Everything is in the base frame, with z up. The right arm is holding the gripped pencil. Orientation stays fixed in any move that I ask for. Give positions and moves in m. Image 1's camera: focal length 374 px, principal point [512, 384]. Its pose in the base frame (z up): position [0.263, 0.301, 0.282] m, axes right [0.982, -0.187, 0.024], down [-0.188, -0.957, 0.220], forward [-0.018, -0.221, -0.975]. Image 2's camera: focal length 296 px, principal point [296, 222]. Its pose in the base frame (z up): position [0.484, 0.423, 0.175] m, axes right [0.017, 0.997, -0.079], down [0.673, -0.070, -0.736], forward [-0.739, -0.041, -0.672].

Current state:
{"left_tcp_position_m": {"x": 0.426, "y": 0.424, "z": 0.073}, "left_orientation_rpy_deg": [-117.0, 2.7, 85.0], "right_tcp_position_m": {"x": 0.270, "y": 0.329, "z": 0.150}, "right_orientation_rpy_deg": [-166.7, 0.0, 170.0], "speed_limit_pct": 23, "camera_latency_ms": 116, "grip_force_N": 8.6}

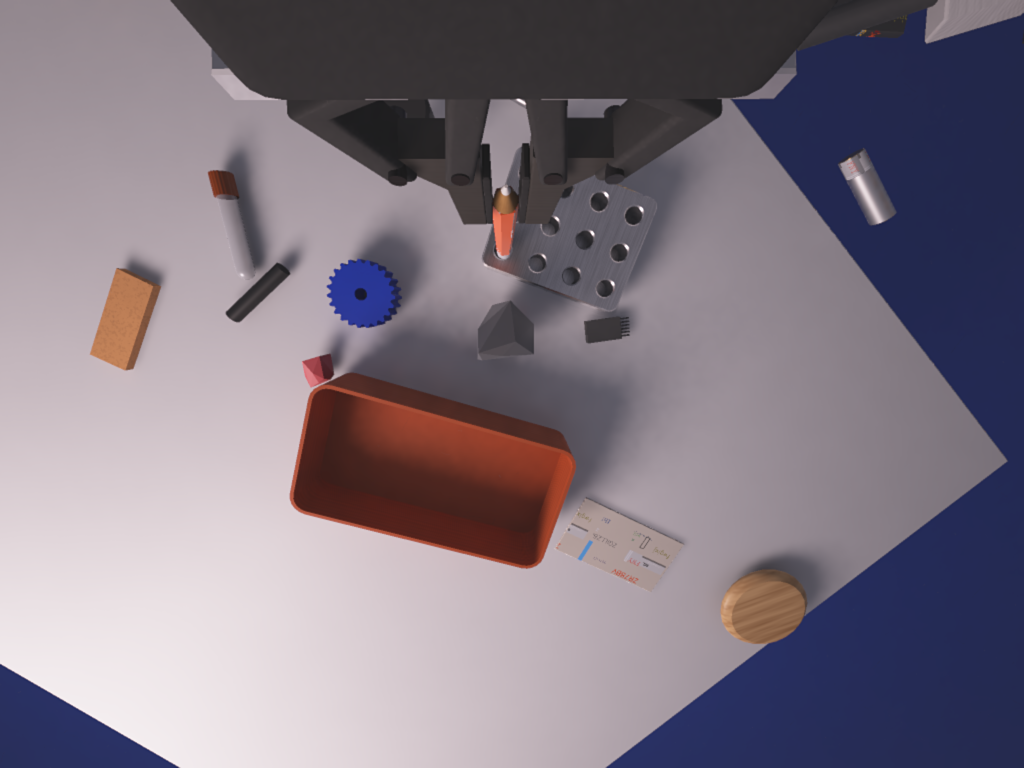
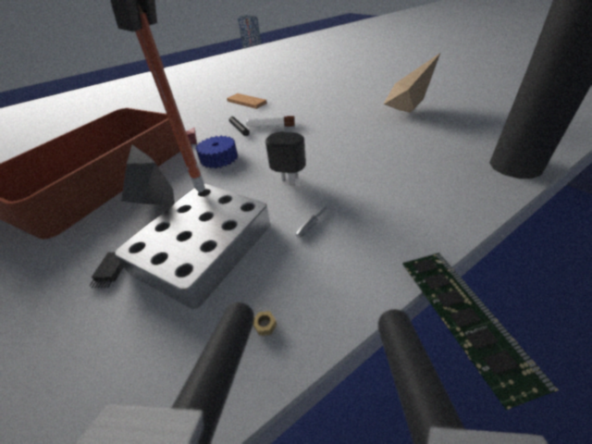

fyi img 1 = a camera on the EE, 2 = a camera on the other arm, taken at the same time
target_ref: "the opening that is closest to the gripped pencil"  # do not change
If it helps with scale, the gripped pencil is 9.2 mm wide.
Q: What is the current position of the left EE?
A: {"x": 0.426, "y": 0.424, "z": 0.073}

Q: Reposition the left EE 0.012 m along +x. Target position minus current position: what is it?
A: {"x": 0.012, "y": 0.000, "z": 0.000}

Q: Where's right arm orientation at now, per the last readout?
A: [-166.7, 0.0, 170.0]
